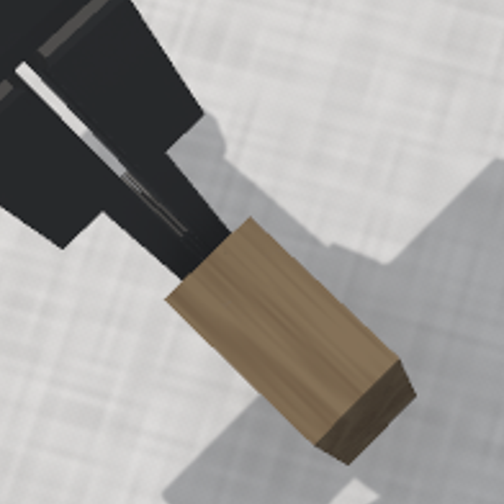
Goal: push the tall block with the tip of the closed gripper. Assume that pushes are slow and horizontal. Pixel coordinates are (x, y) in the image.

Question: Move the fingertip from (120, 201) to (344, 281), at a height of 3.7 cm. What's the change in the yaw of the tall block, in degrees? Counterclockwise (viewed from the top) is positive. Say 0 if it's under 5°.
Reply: -34
